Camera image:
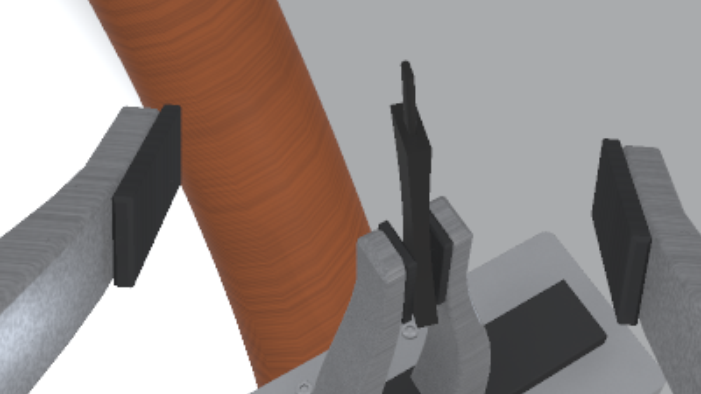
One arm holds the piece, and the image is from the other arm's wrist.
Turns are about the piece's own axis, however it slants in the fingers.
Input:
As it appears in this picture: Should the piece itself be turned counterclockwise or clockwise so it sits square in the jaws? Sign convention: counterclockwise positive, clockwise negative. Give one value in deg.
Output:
18
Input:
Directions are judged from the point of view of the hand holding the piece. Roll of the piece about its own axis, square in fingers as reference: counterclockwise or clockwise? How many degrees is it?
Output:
counterclockwise, 18 degrees
